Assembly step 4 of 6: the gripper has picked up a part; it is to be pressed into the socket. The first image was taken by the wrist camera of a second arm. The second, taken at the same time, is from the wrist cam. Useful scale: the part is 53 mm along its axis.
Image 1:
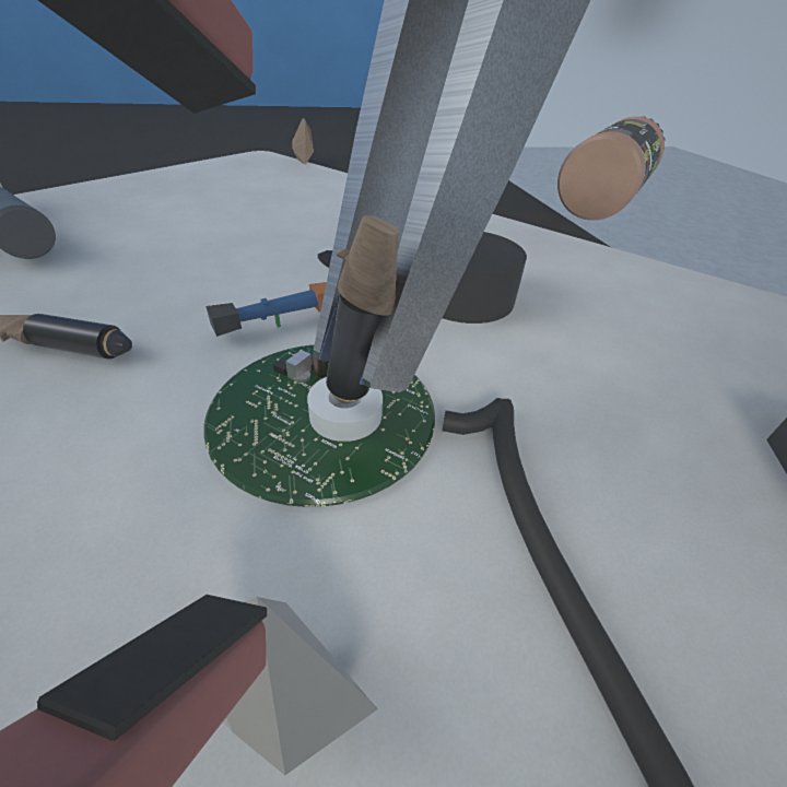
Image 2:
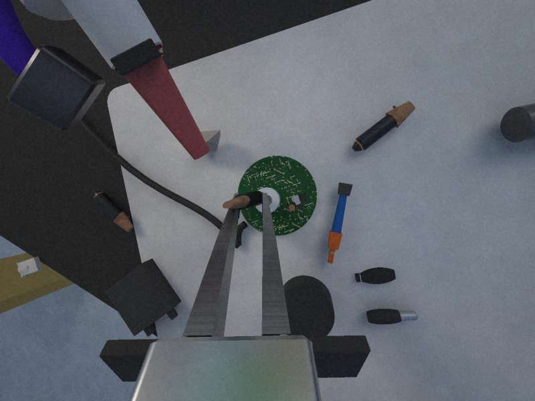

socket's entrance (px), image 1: (345, 396)
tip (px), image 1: (345, 398)
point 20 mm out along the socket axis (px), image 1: (343, 341)
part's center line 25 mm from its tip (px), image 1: (358, 332)
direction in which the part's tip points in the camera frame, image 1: [-0.21, 0.65, 0.73]
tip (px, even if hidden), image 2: (260, 197)
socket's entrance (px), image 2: (266, 200)
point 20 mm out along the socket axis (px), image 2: (261, 201)
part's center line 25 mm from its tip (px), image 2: (247, 200)
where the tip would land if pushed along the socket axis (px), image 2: (261, 197)
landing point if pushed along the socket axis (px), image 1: (345, 407)
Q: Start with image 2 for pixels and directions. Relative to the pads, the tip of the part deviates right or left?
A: right
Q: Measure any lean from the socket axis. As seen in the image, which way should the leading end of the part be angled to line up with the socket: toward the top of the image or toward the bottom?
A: bottom
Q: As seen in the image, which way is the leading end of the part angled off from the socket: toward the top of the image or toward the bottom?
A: top
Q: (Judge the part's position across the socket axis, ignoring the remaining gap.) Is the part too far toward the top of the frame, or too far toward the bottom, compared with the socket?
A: Too far toward the top
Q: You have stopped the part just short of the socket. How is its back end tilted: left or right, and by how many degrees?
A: Left, 11.5°
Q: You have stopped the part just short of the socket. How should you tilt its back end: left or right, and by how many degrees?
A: Right, 11.5°
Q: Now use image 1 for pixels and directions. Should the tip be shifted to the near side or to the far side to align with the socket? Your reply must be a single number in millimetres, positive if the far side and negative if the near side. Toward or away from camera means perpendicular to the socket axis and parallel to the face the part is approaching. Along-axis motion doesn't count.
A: 4.9
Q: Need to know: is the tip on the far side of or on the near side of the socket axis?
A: near side
